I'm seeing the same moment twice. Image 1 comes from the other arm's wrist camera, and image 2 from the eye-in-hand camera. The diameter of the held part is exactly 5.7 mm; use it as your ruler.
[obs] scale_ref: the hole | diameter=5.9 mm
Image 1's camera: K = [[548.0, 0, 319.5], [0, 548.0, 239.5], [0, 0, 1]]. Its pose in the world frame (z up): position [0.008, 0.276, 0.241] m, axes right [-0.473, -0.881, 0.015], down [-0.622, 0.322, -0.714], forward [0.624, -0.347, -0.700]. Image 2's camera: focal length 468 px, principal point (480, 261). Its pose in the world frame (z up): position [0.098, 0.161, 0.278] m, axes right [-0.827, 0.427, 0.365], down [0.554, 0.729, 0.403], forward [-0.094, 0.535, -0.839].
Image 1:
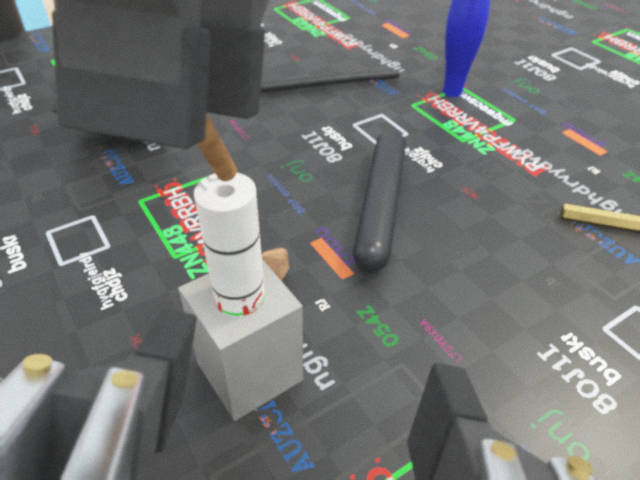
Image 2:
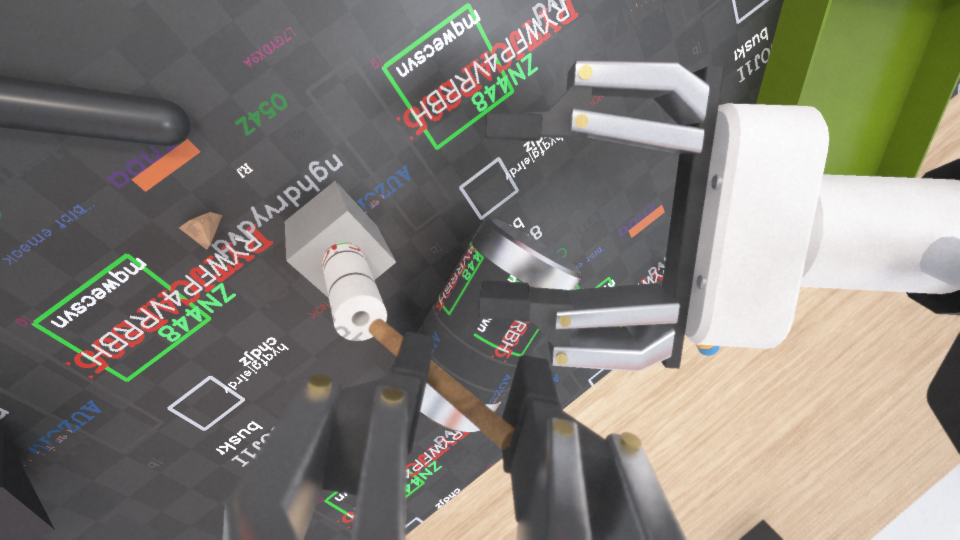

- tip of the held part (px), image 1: (226, 172)
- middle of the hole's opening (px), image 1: (224, 190)
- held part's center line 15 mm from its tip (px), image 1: (209, 143)
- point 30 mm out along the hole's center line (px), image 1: (212, 96)
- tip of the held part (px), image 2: (376, 326)
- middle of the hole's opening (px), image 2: (360, 318)
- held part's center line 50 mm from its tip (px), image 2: (490, 423)
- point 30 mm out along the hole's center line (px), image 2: (377, 373)
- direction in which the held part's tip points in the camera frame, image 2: [-0.71, -0.42, 0.56]
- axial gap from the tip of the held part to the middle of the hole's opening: 9.3 mm
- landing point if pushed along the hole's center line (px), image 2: (371, 311)
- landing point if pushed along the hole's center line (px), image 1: (230, 199)
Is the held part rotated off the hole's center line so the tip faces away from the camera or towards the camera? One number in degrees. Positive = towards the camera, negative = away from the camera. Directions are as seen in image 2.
+12
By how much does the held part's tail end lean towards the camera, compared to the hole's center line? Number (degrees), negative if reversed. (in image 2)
-12
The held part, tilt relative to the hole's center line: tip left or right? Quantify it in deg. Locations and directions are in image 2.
left, 23°
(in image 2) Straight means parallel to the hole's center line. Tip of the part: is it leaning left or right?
Left.
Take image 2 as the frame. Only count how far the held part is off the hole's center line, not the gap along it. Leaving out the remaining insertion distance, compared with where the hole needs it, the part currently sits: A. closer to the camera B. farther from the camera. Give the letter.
A
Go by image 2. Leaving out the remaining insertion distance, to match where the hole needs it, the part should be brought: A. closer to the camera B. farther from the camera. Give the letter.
B
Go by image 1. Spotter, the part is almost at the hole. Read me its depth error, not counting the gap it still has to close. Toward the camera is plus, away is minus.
+3.9 mm
